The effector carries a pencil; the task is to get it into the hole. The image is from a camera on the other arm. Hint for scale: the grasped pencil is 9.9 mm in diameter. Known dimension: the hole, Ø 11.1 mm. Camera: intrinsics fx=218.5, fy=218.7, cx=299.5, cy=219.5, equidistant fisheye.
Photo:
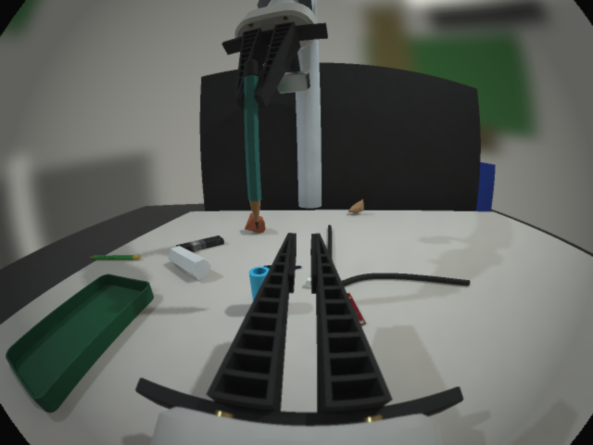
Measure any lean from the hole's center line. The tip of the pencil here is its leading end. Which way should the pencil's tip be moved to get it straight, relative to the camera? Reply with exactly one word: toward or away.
toward

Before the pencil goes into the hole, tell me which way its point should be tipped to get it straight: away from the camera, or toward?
Toward

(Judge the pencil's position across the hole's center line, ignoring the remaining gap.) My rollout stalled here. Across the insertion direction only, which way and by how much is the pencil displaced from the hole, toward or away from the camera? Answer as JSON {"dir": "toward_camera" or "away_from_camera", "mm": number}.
{"dir": "away_from_camera", "mm": 3.1}

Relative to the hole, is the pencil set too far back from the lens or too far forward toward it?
Too far back from the lens, 3.1 mm.

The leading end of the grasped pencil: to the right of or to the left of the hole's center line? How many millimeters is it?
right, 1.4 mm

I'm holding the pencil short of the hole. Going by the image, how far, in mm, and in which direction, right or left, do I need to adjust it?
1.4 mm, left
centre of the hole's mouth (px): (259, 271)
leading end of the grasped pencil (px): (257, 228)
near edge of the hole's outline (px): (259, 274)
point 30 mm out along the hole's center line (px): (256, 236)
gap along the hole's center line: 35.4 mm
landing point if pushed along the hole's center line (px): (260, 269)
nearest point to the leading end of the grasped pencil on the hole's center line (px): (255, 229)
